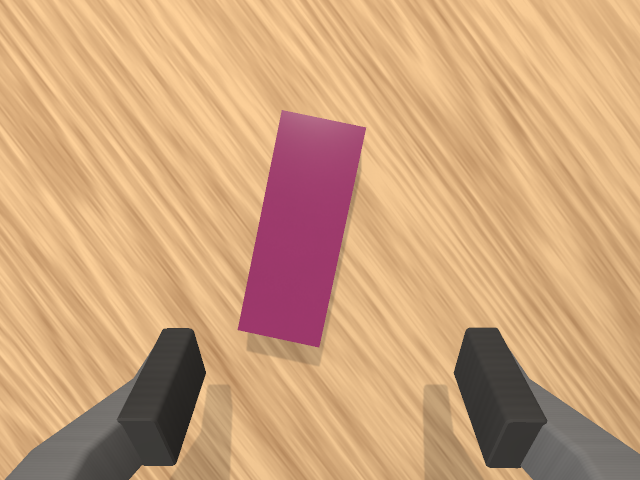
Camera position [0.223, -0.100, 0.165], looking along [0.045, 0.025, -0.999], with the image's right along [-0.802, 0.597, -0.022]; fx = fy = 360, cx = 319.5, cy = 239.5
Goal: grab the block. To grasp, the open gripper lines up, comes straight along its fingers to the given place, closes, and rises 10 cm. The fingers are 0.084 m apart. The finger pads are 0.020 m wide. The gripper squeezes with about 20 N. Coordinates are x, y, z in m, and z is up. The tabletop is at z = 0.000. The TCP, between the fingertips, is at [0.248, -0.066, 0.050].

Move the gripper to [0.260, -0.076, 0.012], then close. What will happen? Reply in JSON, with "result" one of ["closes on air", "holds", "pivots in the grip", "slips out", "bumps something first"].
{"result": "holds"}
